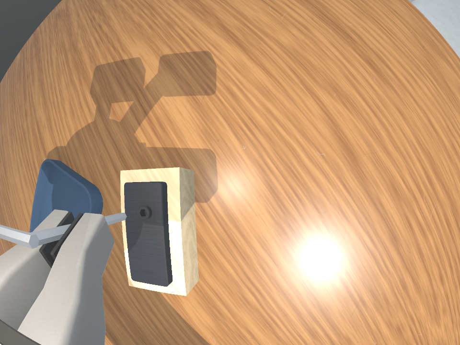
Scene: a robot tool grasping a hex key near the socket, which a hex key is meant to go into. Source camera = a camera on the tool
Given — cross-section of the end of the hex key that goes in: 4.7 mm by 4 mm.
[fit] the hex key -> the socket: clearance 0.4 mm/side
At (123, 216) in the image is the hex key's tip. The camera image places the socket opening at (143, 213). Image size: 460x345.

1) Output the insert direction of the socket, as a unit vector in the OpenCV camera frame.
[0.18, 0.06, 0.98]

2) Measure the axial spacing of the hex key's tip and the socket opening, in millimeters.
21.2 mm

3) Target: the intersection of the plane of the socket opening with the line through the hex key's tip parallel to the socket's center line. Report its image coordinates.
(143, 212)

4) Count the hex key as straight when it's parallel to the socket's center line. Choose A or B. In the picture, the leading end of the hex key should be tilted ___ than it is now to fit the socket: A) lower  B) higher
A

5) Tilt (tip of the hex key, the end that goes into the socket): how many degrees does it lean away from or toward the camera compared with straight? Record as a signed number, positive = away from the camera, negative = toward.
10°

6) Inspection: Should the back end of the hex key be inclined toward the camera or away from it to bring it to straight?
The back end should be inclined 10° away from the camera.

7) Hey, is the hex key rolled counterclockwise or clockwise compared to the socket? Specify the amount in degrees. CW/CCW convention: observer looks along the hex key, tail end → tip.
Unclear from this view: probably between 13 degrees clockwise and 27 degrees counterclockwise. A closer look or another angle would help.

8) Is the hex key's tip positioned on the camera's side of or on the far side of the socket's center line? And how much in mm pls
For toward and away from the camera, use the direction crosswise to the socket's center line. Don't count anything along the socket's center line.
Camera's side, 0.1 mm
